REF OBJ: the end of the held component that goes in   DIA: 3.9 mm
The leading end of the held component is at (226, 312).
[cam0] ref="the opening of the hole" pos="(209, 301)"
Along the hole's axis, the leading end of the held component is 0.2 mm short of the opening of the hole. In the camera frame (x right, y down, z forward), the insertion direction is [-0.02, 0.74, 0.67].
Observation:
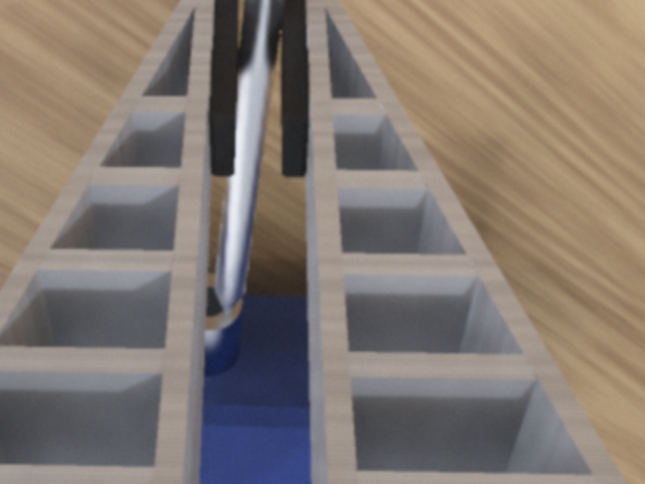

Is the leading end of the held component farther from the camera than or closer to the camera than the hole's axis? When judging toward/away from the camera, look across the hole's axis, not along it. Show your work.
Tip at (226, 312), hole at (209, 301)
Gap along the axis ≈ 0.2 mm
Pushed straight in, it lands at (226, 313)
Its miss has a component of 11.5 px closer to the camera
Scale that way ≈ 7.04 px/mm
Offset = 11.5 / 7.04 = 1.6 mm
So: Closer
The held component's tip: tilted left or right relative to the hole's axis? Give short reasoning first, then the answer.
Tip at (226, 312)
50 mm back along its center line: (260, 37)
If it were straight, that would be at (234, 37)
The difference has a component of 25.3 px right
At about 10.26 px/mm, that's 25.3 / 10.26 = 2.5 mm
Its rear end leans asin(2.5 / 50) = 3° that way, so its tip points left
So: Left
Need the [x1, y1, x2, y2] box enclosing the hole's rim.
[192, 286, 226, 316]
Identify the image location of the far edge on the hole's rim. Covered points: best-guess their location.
(210, 286)
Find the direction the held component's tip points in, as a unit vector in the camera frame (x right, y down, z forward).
[-0.07, 0.74, 0.66]
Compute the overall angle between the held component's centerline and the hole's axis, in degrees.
3 deg
